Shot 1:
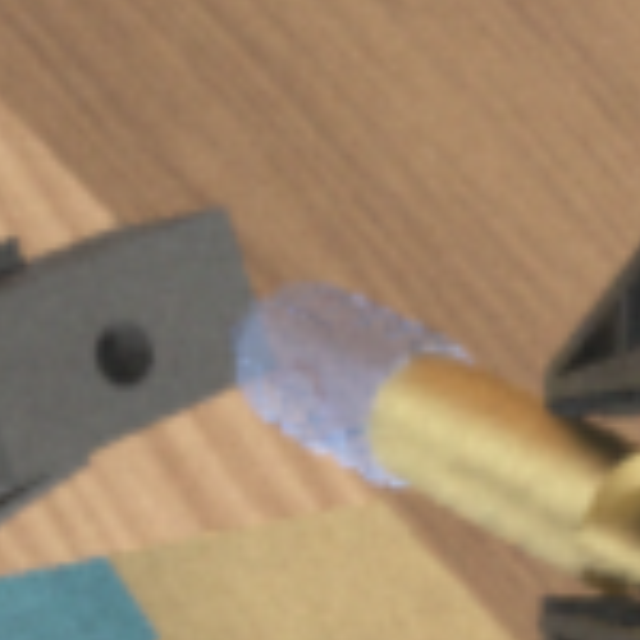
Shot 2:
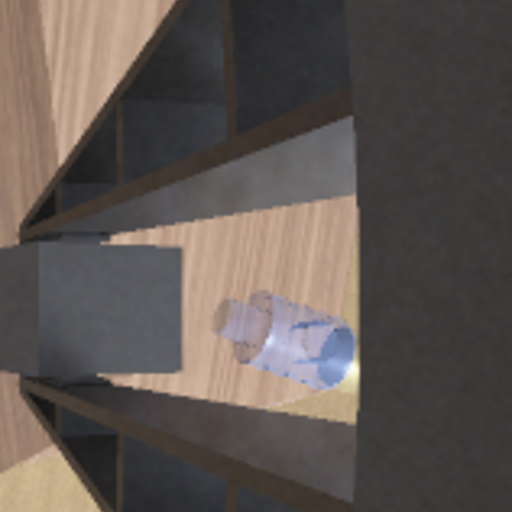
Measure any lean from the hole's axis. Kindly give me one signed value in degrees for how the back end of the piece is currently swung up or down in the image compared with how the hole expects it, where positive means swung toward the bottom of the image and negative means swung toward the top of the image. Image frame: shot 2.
+17.4°

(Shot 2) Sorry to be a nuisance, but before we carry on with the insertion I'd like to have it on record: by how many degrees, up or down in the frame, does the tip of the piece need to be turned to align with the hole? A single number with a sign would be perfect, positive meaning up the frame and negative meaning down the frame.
-17.4°

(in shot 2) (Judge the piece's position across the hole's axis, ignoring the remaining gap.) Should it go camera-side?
Yes.

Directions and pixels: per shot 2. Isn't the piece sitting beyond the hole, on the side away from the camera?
Yes

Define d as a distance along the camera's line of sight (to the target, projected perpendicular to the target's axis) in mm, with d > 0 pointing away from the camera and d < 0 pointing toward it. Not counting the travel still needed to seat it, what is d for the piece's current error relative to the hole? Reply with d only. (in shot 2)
2.6

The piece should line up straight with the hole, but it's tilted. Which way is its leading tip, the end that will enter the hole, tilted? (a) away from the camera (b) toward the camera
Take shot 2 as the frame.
a
